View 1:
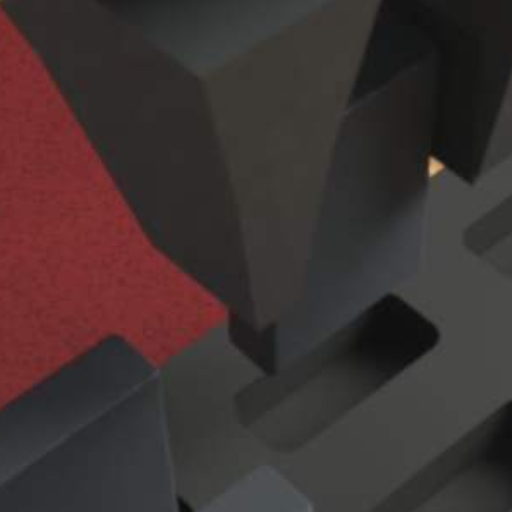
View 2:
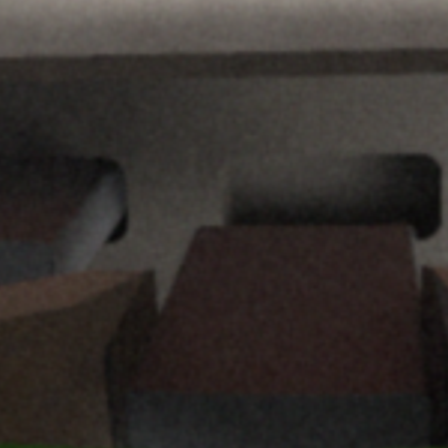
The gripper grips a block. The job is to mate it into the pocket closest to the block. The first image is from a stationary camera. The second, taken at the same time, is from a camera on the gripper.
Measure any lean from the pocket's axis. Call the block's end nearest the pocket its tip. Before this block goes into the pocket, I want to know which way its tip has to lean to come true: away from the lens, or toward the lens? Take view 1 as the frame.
Toward the lens

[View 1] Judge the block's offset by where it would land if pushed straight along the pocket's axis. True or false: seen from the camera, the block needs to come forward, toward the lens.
False

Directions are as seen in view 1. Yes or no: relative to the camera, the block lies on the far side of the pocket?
No

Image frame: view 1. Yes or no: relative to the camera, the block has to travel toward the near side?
No

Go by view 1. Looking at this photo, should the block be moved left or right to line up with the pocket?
It should be moved right.

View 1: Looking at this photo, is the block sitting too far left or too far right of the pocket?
It's sitting too far left.

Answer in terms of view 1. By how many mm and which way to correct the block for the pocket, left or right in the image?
1 mm right
